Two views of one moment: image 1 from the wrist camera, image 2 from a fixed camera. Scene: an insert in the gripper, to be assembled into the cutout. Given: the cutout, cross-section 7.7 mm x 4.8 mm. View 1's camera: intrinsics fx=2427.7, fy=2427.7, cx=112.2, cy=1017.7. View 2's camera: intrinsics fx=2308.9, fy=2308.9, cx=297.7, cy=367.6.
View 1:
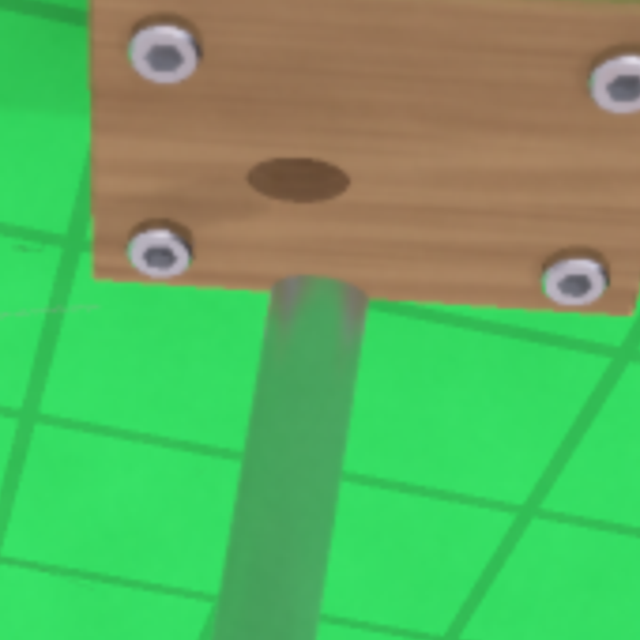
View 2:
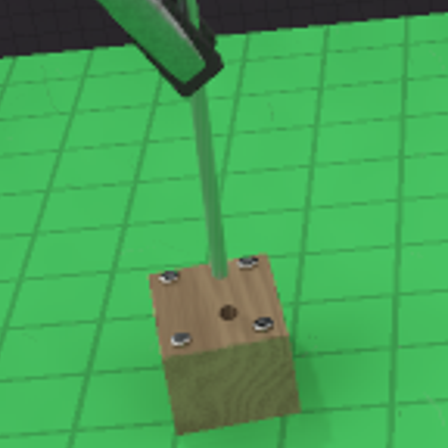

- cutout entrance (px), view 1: [298, 180]
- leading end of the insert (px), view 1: [320, 295]
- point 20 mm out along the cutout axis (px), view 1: [282, 399]
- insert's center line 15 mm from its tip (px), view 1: [291, 469]
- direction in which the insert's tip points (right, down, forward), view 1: [0.16, -0.92, 0.35]
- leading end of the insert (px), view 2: [220, 271]
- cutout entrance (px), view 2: [228, 312]
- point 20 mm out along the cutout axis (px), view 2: [216, 242]
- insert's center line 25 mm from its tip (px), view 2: [209, 184]
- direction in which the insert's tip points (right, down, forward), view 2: [0.08, 0.81, 0.59]
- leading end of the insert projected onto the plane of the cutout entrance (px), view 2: [226, 308]
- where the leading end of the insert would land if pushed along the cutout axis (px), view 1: [327, 179]
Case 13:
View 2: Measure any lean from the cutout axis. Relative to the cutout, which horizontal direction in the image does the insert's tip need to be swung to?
Right
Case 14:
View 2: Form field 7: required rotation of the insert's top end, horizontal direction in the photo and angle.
Left, 2°
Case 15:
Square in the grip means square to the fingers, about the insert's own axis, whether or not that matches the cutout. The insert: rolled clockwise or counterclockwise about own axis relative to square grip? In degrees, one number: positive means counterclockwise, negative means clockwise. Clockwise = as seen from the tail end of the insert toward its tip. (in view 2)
0
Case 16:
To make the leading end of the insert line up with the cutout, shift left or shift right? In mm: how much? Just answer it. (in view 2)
0 mm
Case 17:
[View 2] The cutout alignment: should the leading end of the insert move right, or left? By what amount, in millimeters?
0 mm
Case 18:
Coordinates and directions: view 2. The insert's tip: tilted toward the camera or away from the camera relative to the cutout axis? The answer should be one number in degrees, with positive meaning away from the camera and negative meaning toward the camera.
4
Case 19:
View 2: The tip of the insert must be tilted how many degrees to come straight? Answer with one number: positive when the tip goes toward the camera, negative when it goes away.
+4°
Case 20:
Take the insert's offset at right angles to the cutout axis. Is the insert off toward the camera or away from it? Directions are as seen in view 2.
away
